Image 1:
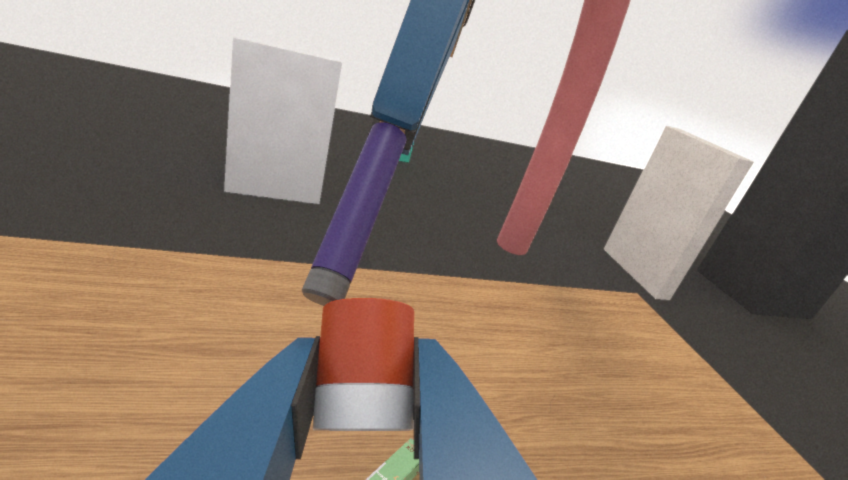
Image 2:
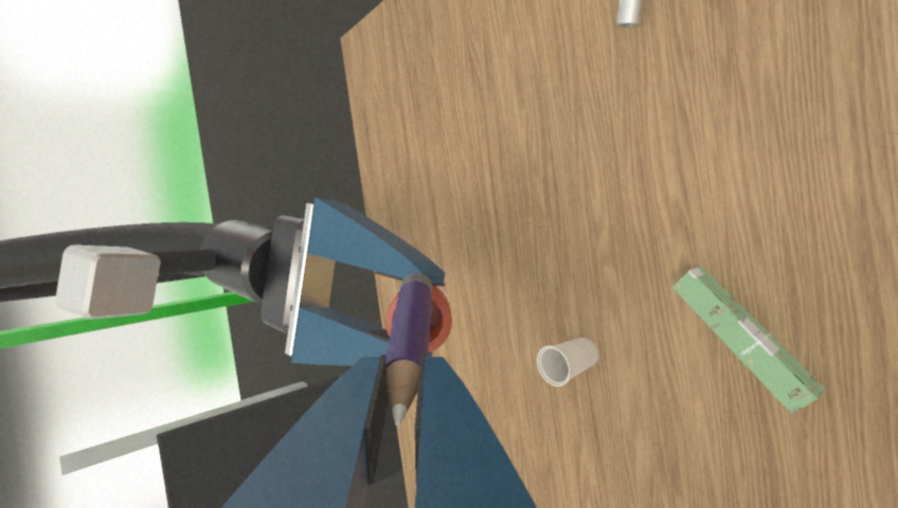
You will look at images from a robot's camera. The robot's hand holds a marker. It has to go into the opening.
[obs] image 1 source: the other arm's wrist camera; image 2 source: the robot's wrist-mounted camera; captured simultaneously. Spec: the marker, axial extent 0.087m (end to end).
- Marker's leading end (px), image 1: (320, 300)
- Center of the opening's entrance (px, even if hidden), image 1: (369, 309)
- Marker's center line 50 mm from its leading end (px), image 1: (374, 170)
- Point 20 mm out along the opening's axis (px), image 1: (371, 250)
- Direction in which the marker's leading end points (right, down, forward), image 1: [-0.29, 0.87, -0.40]
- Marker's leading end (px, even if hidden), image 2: (416, 287)
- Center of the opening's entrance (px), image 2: (418, 321)
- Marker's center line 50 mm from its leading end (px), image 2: (408, 348)
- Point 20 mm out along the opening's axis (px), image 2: (416, 331)
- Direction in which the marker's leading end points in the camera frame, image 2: [-0.01, -0.34, 0.94]
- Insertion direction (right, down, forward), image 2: [-0.02, -0.05, 1.00]
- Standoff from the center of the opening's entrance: 1.8 mm
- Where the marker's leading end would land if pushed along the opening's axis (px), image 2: (416, 286)
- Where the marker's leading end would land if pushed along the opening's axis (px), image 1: (320, 306)
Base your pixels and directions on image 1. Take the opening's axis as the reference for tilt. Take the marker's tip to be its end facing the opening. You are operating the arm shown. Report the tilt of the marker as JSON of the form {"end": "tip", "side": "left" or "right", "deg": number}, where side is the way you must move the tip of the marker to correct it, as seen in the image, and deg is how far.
{"end": "tip", "side": "right", "deg": 16.9}
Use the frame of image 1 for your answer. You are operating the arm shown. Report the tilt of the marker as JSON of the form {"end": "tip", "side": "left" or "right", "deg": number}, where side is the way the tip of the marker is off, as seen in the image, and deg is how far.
{"end": "tip", "side": "left", "deg": 16.9}
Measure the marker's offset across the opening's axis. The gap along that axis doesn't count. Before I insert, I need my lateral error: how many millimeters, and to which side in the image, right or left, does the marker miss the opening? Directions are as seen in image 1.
15.1 mm, left
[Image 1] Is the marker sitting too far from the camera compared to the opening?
No
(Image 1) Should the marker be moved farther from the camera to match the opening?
Yes
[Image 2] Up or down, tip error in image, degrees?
Up 16.9°
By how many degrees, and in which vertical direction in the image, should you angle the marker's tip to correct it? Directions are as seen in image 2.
16.9° down
